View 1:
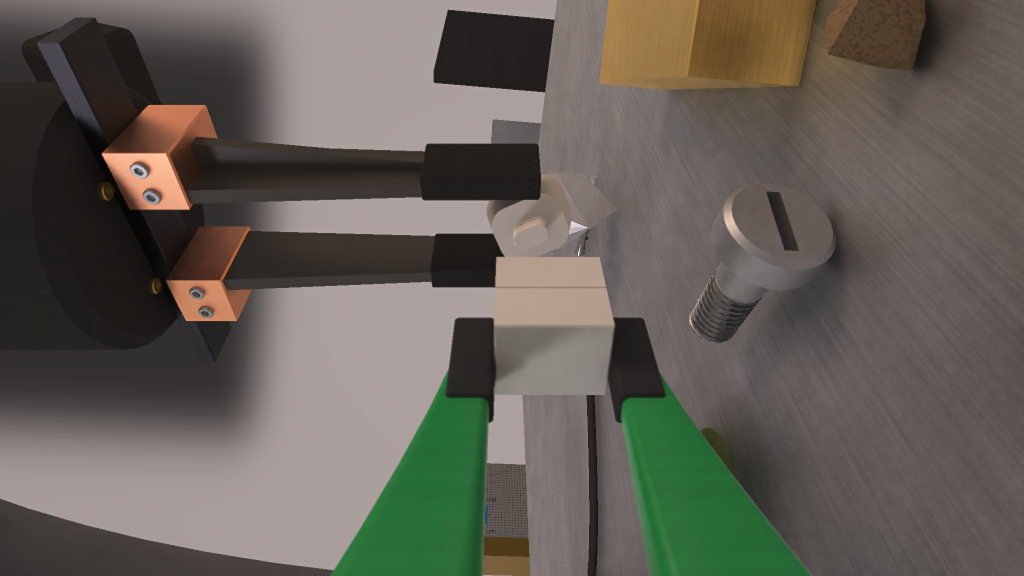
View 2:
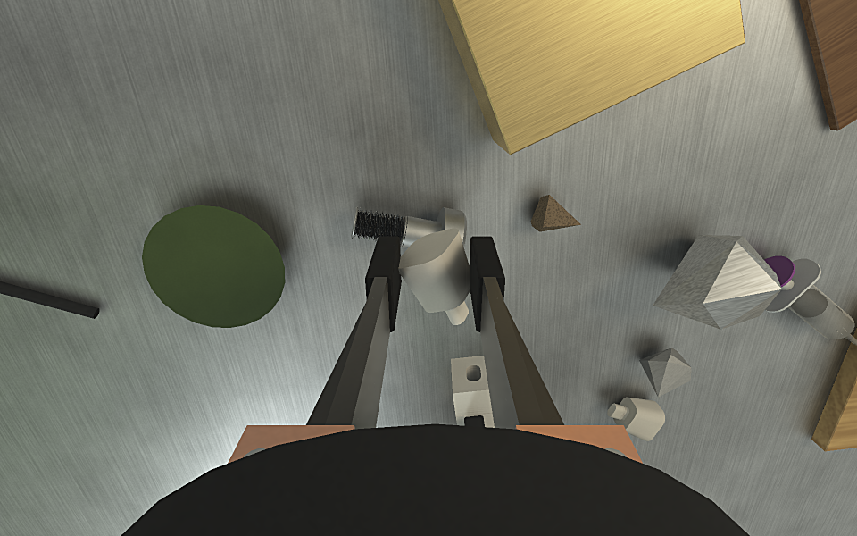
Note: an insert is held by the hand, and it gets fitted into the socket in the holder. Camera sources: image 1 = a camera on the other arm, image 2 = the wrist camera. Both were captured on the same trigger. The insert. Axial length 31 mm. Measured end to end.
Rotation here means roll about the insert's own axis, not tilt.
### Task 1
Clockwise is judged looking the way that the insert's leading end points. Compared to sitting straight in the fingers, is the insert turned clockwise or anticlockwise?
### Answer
Clockwise
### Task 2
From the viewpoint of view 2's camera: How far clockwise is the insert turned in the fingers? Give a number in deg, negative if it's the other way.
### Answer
+24
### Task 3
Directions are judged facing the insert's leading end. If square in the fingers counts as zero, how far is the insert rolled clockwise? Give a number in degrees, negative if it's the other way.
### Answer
-24
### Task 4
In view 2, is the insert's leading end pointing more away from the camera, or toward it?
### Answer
Away
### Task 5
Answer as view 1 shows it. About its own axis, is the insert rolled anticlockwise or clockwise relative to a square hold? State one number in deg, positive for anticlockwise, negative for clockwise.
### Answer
+24
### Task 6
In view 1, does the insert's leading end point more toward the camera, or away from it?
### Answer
Toward
